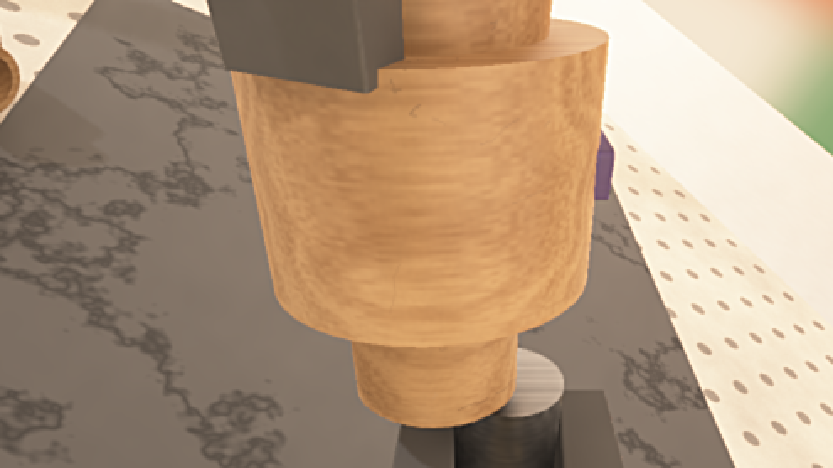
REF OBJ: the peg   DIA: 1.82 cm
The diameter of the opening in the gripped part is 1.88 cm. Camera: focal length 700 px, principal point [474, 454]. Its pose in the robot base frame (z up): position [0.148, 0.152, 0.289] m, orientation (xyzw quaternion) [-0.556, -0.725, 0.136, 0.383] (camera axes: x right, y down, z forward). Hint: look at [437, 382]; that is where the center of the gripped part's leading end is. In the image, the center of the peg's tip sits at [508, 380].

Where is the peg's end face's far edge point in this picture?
[507, 347]

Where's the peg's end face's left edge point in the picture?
[453, 379]

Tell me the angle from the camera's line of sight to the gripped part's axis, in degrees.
58 degrees

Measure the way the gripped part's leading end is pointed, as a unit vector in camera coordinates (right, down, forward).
[0.01, 0.79, 0.62]

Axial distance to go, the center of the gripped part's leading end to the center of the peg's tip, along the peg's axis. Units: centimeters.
0.2 cm

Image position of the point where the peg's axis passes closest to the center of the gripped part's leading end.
[509, 372]

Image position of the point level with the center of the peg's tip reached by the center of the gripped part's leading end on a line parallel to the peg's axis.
[437, 390]

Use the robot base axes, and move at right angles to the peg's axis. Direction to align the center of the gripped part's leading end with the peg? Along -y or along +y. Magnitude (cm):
+y, 1.0 cm

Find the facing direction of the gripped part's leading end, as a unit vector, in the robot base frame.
[0.11, 0.42, -0.90]

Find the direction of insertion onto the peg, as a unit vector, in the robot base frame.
[0.00, 0.39, -0.92]

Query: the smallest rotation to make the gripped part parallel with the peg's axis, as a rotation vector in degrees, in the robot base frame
[-2, 6, 3]

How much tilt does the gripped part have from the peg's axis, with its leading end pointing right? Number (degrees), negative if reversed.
1

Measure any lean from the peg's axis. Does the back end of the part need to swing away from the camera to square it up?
No

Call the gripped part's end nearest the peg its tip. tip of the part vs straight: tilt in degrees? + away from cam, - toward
-7°

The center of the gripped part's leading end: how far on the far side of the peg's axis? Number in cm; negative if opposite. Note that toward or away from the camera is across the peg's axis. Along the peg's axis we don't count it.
-0.3

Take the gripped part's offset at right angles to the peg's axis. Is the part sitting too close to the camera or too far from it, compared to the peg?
Too close

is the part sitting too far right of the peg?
no
